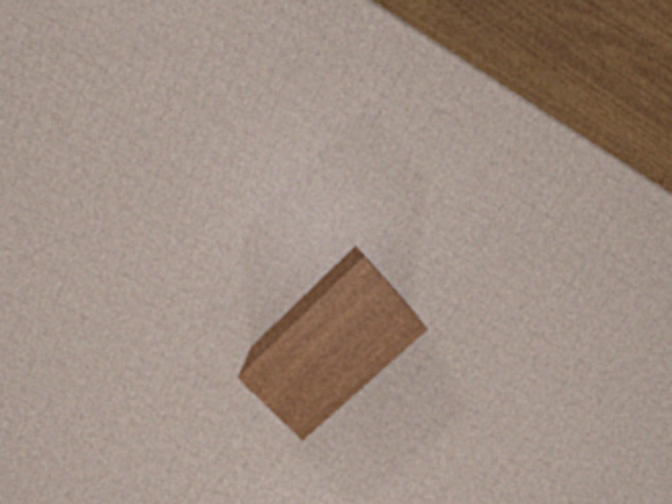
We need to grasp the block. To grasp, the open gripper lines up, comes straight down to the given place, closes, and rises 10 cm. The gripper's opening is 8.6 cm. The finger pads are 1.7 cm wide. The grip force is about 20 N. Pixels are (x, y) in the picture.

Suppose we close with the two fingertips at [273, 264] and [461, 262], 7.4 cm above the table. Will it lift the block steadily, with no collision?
No
